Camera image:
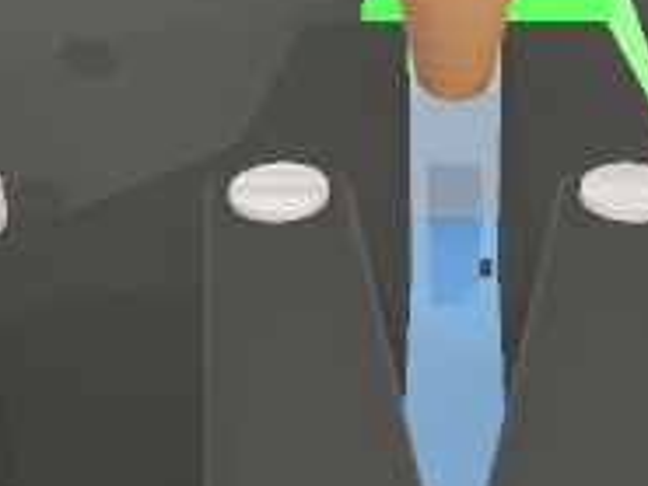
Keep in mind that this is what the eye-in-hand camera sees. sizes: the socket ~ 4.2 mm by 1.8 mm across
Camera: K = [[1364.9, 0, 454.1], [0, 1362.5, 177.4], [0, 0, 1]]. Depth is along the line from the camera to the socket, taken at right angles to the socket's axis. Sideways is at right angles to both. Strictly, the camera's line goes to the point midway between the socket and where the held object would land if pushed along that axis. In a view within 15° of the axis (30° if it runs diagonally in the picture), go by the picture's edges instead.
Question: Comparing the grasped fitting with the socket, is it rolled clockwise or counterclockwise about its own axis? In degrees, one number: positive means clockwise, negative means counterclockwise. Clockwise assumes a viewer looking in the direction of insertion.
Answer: 0
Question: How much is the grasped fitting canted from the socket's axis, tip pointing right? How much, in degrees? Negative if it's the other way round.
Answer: -17
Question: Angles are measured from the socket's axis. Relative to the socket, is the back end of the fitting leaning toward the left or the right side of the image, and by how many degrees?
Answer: Toward the right side, 17 degrees
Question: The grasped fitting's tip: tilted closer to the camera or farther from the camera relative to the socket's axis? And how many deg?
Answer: Farther, 10°
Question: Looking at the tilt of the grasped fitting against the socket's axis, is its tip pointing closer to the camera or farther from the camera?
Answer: Farther
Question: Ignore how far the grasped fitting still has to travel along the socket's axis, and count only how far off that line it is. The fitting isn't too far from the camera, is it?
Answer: No, it isn't.
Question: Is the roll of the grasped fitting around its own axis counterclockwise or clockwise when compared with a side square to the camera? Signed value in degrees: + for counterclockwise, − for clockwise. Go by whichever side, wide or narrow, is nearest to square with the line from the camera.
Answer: 0
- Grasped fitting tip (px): (454, 299)
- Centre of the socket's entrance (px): (467, 271)
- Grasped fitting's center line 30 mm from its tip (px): (454, 32)
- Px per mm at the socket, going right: 12.5
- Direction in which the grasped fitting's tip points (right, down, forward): [0.00, 0.60, 0.80]
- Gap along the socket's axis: 3.0 mm
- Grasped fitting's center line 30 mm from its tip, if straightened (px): (287, 46)
